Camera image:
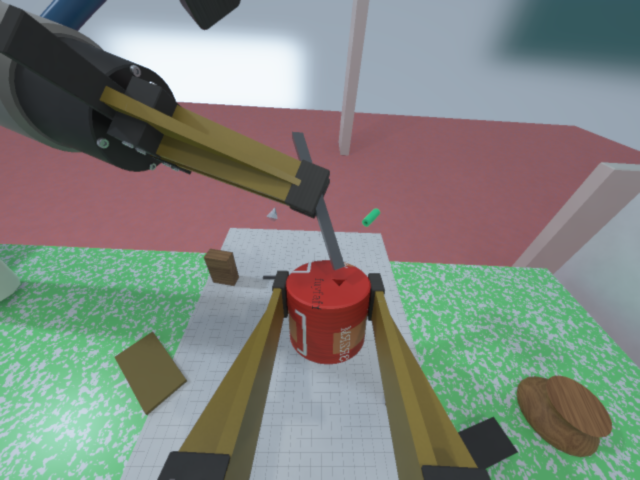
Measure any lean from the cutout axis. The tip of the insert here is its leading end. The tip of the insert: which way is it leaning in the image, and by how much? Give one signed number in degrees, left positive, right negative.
-19.8°
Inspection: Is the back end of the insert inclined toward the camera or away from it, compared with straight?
The back end is inclined 26.3° away from the camera.
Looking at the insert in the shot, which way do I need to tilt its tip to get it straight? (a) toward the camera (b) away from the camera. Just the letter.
b
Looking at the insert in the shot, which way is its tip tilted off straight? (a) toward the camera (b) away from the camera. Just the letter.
a
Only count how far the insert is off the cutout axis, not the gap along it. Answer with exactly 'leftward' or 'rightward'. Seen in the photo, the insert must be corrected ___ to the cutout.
rightward
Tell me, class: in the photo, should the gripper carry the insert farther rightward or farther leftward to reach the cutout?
It should carry it farther rightward.
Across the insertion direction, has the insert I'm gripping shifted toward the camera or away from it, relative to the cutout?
It has shifted toward the camera.
